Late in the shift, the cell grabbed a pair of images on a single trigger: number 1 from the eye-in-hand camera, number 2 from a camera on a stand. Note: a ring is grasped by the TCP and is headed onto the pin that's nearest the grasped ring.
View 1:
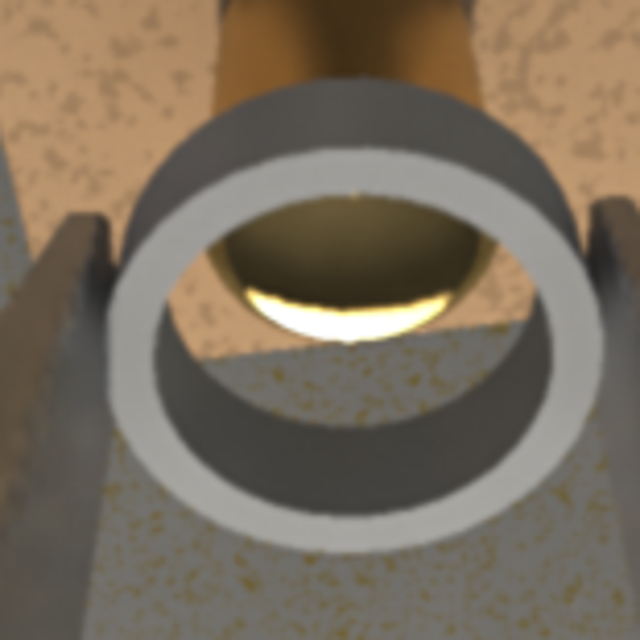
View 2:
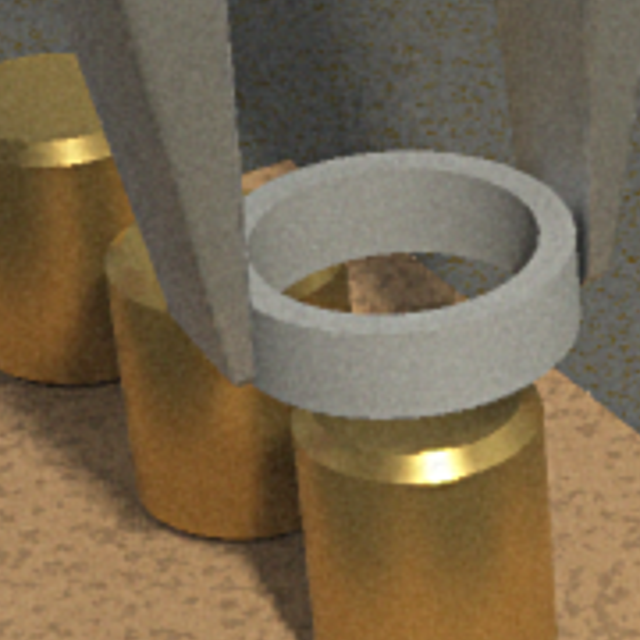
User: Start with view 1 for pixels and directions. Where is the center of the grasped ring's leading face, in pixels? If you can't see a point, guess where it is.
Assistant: [352, 280]

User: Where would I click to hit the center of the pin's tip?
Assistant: [353, 232]

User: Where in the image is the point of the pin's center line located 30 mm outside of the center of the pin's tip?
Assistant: [365, 504]

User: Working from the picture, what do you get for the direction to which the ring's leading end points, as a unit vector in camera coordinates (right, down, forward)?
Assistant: [-0.04, -0.44, 0.90]

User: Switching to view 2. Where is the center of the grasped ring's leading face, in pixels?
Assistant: [403, 324]

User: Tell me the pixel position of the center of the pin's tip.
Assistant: [416, 397]

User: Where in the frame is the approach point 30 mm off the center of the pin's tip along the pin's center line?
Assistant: [393, 133]

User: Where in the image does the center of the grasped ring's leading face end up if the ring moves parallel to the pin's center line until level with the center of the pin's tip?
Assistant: [409, 392]

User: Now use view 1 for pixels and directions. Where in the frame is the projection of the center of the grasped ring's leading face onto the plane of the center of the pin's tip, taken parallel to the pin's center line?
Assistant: [349, 220]
